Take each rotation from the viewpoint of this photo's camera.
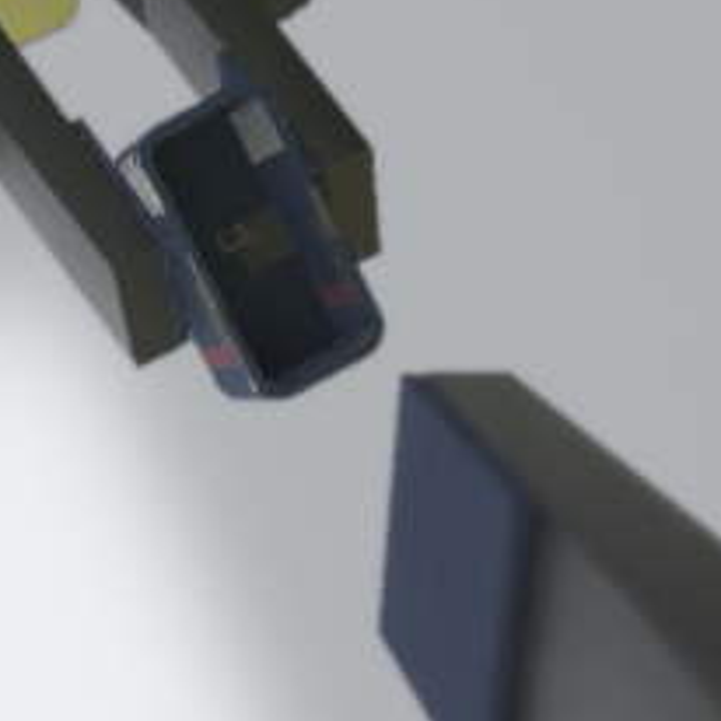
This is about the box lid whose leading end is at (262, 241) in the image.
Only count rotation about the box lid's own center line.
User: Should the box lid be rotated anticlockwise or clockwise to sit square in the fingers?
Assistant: Clockwise
